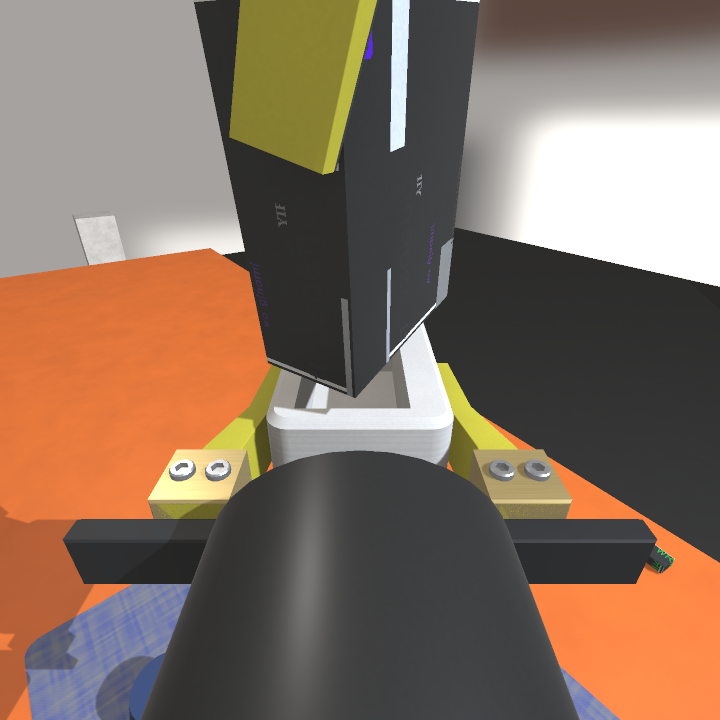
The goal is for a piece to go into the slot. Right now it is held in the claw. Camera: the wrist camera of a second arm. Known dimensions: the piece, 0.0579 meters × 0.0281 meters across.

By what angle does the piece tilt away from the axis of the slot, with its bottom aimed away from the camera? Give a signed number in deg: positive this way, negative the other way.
9
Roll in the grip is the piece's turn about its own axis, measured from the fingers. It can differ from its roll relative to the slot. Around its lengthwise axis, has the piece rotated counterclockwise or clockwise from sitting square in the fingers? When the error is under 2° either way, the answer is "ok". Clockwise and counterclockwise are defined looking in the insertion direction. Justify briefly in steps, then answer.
Across its bottom, its midline runs from (328, 315) to (408, 339)
Square in the fingers, that would run from (323, 320) to (412, 333)
So it's rolled about 14° clockwise
Answer: Clockwise
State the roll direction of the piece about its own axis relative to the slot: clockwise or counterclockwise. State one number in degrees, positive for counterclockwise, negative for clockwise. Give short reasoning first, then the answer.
Across its bottom, its midline runs from (328, 315) to (408, 339)
Matched to the slot, that would run from (320, 328) to (413, 325)
So it's rolled about 32° clockwise
Answer: -32
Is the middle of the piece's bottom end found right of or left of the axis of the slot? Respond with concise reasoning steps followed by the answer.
Bottom at (366, 326), slot at (353, 354)
Gap along the axis ≈ 11.9 mm
Pushed straight in, it lands at (366, 361)
Its miss has a component of 12.5 px right
Scale that way ≈ 3.1 px/mm
Offset = 12.5 / 3.1 = 4.0 mm
Answer: Right
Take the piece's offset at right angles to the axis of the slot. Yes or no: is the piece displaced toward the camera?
Yes
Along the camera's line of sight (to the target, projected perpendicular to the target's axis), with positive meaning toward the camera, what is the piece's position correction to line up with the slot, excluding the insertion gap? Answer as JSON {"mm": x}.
{"mm": -4.4}
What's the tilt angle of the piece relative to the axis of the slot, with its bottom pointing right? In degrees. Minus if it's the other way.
2
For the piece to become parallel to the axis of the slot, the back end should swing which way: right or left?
Right
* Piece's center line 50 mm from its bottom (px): (362, 146)
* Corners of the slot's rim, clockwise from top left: (315, 318), (394, 318), (410, 408), (294, 408)
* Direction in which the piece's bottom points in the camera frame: [0.03, 0.79, 0.61]
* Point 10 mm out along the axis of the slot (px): (353, 326)
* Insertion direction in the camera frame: [0.00, 0.88, 0.48]
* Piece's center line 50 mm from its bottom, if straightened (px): (368, 142)
